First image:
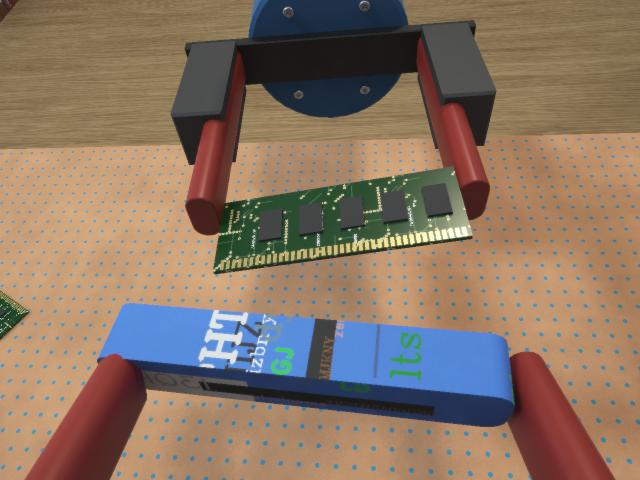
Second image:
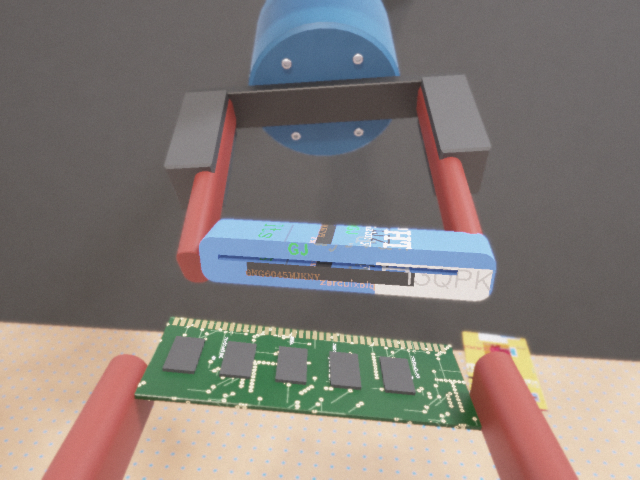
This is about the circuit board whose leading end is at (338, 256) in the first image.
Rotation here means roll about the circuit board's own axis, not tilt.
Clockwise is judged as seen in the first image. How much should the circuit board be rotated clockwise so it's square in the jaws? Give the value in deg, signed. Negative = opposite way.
7.5

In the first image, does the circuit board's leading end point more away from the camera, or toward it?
Toward

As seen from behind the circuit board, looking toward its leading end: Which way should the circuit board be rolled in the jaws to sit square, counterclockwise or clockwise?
Counterclockwise
